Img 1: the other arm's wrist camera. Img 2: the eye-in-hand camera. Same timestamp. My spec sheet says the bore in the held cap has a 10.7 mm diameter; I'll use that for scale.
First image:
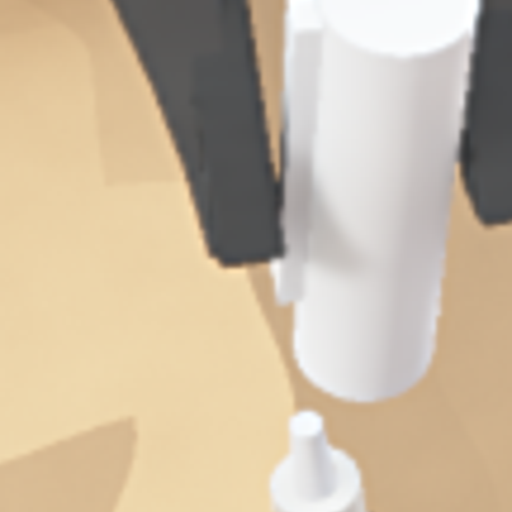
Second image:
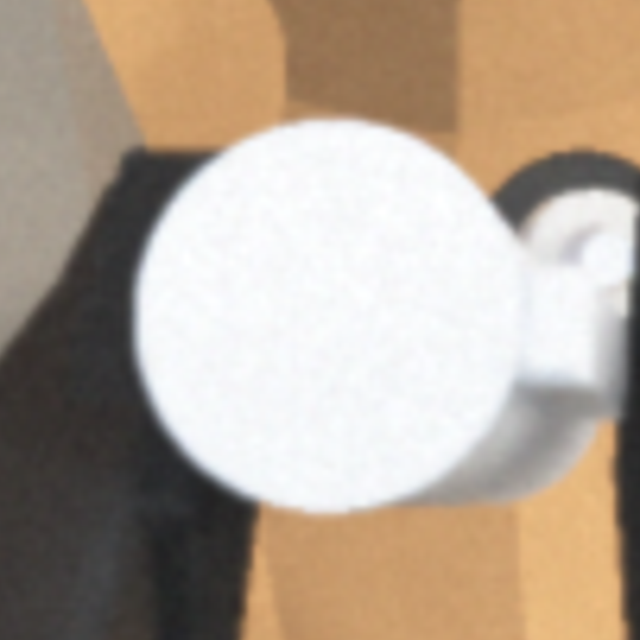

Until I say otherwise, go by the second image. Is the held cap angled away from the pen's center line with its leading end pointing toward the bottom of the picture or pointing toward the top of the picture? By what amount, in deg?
6° down
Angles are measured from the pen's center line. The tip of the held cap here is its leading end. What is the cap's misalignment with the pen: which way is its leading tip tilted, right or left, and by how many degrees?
Right, 8 degrees
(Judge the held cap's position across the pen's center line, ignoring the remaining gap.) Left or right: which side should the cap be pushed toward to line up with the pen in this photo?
right
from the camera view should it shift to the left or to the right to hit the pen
to the right
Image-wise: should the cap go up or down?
Up
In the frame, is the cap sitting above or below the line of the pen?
Below
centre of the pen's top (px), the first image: (305, 424)
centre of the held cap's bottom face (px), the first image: (363, 345)
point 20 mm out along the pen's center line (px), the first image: (283, 281)
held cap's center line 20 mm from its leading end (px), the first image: (376, 213)
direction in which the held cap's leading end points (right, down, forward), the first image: [-0.10, 0.68, 0.73]
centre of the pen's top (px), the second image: (606, 260)
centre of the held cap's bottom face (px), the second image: (488, 387)
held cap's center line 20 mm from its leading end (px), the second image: (441, 365)
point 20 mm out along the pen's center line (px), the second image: (637, 257)
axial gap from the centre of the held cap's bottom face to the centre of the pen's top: 1.2 mm
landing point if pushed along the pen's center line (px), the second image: (488, 385)
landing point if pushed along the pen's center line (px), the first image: (364, 353)
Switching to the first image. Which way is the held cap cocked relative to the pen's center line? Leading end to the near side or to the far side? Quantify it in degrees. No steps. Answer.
6° to the far side
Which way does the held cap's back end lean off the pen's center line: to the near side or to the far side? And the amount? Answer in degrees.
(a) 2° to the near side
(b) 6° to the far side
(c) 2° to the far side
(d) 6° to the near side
d
